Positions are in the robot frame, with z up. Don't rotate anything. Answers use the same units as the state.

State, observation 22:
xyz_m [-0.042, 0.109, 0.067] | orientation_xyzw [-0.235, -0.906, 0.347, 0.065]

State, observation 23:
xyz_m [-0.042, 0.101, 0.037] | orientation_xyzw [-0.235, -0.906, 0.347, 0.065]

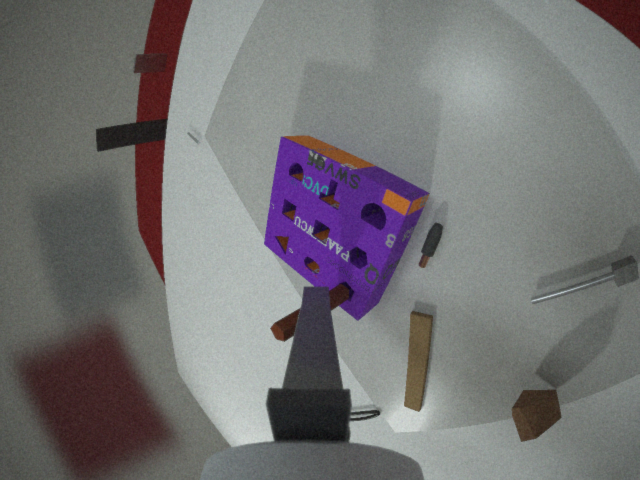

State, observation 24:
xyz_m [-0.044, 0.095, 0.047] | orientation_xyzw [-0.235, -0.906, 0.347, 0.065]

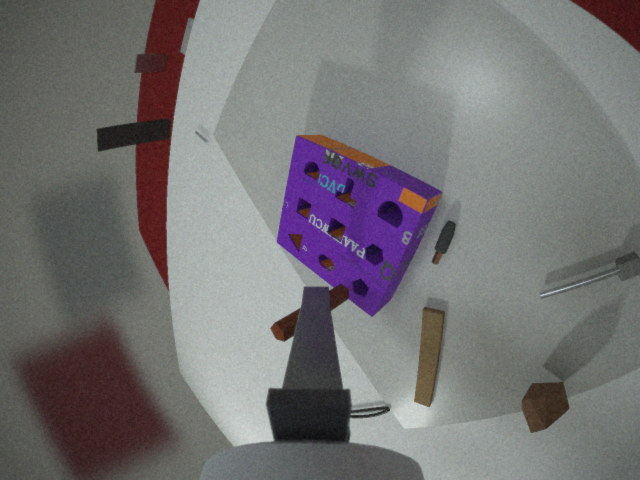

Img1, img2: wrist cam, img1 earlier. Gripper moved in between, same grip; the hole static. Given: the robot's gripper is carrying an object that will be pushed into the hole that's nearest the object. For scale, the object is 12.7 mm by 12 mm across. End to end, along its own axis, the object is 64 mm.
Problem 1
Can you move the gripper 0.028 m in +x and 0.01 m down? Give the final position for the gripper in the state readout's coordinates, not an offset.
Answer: [-0.016, 0.095, 0.037]
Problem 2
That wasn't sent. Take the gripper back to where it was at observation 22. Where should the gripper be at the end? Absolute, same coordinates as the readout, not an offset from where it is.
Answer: [-0.042, 0.109, 0.067]
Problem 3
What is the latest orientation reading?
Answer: [-0.235, -0.906, 0.347, 0.065]
